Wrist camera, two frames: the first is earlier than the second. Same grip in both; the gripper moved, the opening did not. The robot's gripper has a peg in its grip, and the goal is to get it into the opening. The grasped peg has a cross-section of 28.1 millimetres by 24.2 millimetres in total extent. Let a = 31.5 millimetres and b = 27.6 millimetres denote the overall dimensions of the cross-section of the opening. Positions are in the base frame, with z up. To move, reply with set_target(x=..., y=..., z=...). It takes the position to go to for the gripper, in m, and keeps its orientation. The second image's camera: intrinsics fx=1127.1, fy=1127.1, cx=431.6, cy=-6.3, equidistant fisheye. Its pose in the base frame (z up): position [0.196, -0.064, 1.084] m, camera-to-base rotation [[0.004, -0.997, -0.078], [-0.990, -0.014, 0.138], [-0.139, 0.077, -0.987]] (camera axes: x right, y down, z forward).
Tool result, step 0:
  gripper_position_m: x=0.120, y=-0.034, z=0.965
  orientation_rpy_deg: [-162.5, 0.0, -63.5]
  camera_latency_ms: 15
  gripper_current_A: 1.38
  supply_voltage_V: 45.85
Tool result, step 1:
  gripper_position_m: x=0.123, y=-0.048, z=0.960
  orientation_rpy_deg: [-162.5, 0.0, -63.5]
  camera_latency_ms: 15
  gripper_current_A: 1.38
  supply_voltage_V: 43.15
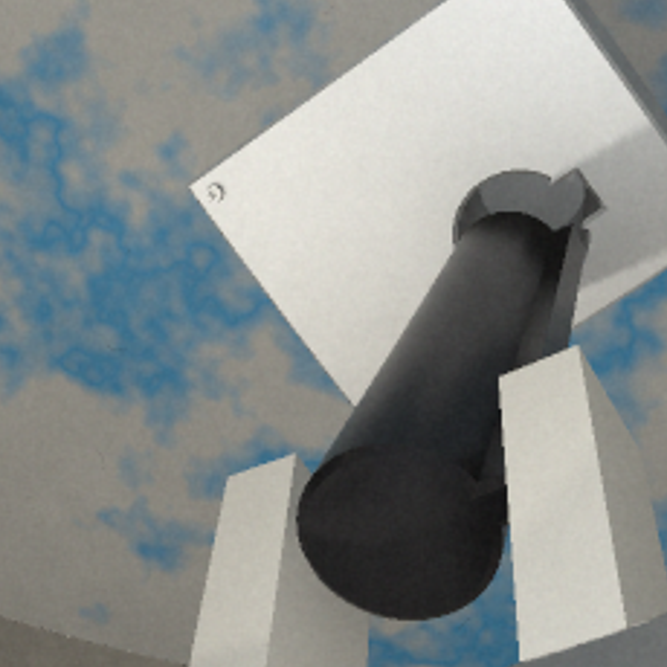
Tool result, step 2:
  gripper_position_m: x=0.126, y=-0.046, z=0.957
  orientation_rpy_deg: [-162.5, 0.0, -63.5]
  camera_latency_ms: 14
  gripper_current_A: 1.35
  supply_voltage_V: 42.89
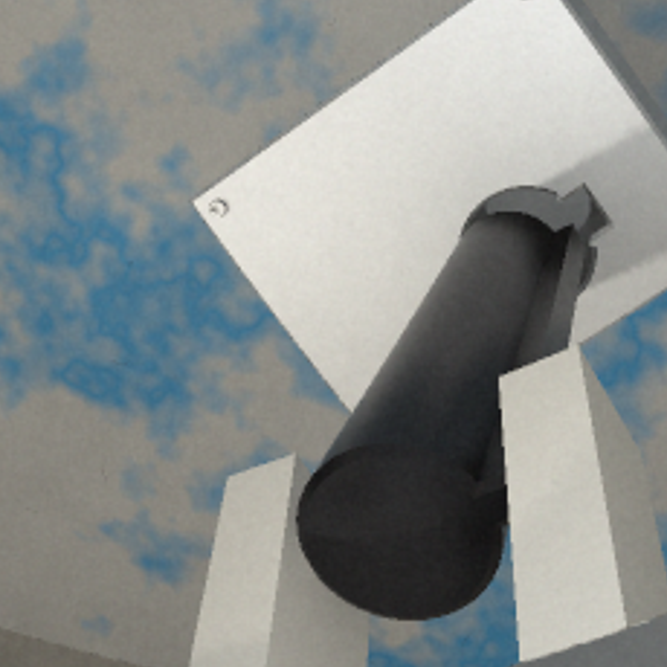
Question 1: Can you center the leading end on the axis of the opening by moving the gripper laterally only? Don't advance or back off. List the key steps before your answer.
Now at x=0.126, y=-0.046, z=0.957
Move by x=0.003, y=-0.003, z=0.000
x: 0.126 + 0.003 = 0.129
y: -0.046 - 0.003 = -0.049
z: 0.957 + 0.000 = 0.957
=> set_target(x=0.129, y=-0.049, z=0.957)

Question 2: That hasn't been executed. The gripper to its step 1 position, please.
set_target(x=0.123, y=-0.048, z=0.960)
